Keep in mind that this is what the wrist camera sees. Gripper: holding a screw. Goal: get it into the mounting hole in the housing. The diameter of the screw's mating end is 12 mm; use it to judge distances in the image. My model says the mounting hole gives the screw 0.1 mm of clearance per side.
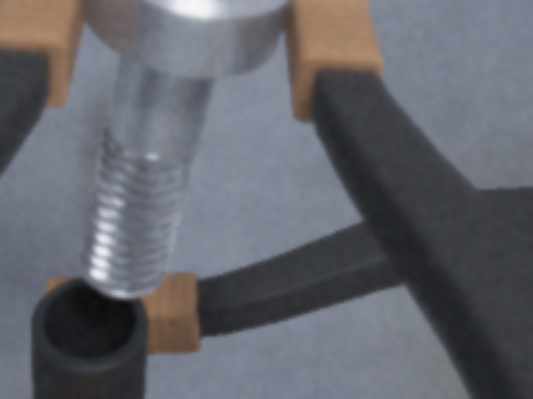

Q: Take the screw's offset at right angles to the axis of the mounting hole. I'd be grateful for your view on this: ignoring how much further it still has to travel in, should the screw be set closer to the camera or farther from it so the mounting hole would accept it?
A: closer
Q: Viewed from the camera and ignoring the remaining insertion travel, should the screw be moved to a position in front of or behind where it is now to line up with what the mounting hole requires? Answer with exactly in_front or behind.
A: in_front
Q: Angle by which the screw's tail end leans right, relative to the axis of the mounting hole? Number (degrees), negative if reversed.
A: 9
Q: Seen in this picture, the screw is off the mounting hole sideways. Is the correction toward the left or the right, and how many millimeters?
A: Toward the left, 4 mm
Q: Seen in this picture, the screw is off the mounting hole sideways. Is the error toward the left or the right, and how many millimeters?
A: Toward the right, 4 mm
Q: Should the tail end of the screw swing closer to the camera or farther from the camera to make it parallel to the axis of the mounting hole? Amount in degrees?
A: 1 deg farther
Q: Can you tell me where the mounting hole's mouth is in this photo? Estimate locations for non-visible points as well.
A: (90, 319)
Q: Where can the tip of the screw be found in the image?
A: (121, 264)
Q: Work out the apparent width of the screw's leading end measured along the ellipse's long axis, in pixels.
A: 89
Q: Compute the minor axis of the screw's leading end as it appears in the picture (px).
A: 67
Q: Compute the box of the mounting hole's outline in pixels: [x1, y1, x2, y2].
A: [42, 283, 136, 359]
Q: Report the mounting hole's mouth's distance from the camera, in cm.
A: 14.1 cm
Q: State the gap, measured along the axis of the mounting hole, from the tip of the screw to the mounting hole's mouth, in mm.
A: 7
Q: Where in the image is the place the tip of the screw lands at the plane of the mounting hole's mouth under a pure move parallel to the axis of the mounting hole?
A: (120, 305)
